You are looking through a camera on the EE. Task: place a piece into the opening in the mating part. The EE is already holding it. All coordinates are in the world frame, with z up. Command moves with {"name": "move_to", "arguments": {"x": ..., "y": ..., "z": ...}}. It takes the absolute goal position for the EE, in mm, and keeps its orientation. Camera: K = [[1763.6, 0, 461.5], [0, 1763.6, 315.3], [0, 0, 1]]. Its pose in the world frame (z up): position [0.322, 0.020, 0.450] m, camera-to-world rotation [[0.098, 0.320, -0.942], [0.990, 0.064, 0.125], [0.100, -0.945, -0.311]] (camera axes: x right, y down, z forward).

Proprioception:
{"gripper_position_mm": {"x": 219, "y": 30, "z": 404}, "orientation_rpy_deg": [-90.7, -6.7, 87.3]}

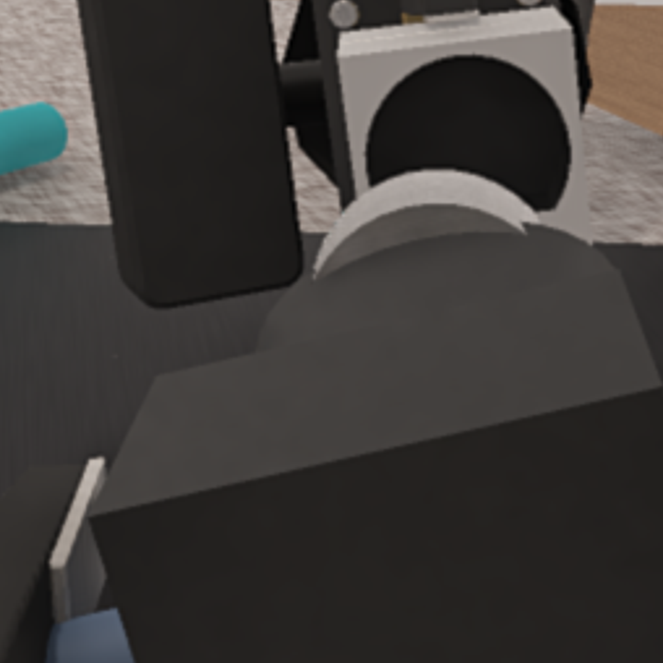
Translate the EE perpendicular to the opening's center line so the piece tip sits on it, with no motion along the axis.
{"name": "move_to", "arguments": {"x": 219, "y": 36, "z": 404}}
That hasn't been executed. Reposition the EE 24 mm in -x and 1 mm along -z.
{"name": "move_to", "arguments": {"x": 195, "y": 30, "z": 403}}
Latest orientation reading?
[-90.7, -6.7, 87.3]
